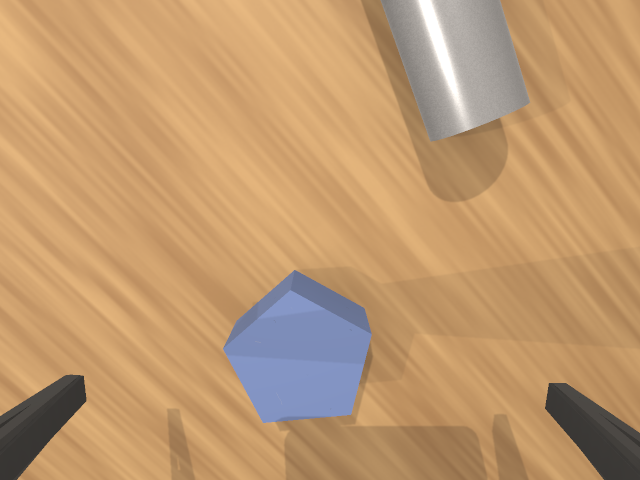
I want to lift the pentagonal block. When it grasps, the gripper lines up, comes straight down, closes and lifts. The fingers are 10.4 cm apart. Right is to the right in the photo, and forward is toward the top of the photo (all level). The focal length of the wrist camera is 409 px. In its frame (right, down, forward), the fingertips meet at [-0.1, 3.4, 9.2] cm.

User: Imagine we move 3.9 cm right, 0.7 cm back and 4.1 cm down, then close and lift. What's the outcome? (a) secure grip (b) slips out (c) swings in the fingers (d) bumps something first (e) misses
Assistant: d

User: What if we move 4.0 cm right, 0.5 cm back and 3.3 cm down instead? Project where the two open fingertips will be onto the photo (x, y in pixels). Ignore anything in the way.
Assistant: [279, 341] and [617, 347]

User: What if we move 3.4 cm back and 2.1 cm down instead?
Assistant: [139, 451] and [494, 456]
